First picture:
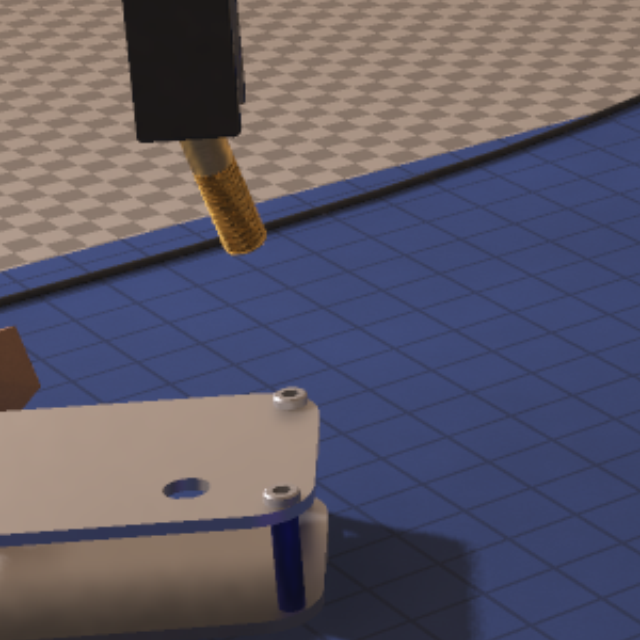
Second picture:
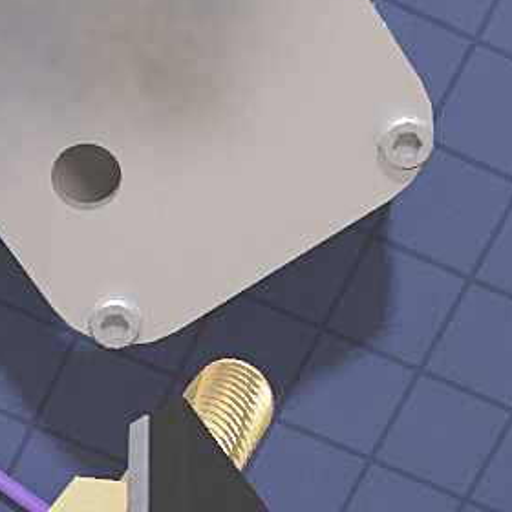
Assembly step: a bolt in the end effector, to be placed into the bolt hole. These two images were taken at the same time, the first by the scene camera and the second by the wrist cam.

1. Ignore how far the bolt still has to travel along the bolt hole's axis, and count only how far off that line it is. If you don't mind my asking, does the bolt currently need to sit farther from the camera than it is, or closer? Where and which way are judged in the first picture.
closer

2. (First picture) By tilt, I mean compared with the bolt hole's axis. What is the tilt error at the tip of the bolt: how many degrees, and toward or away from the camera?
12° away from the camera

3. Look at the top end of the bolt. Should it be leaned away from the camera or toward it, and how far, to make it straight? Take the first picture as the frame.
Away from the camera, 12 degrees

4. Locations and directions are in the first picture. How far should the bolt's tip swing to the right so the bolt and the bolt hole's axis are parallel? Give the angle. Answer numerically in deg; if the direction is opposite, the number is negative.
-15

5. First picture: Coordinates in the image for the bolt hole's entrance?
(186, 488)

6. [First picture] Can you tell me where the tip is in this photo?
(246, 242)

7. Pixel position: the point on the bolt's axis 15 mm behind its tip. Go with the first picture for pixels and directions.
(217, 175)

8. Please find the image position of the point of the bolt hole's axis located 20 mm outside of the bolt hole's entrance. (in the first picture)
(175, 385)

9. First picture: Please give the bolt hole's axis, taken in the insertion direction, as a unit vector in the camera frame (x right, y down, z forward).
[0.03, 0.94, 0.35]

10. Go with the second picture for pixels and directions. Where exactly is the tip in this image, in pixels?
(234, 397)

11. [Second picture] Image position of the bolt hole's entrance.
(86, 177)

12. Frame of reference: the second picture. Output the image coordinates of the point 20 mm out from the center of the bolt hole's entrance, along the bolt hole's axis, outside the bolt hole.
(77, 242)

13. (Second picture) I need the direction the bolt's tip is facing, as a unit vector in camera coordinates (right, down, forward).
[0.31, -0.15, 0.94]

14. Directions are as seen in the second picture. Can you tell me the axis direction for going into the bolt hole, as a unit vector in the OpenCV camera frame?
[0.00, -0.23, 0.97]

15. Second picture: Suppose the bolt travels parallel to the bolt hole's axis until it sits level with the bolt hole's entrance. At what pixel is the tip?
(216, 224)

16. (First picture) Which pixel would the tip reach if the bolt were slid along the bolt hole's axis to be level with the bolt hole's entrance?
(266, 459)

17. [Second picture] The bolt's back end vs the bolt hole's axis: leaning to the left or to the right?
Left

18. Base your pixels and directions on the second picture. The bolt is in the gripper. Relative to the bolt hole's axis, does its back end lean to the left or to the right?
Left

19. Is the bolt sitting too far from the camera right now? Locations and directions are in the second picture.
Yes

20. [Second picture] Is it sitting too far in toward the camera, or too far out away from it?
Too far out away from it
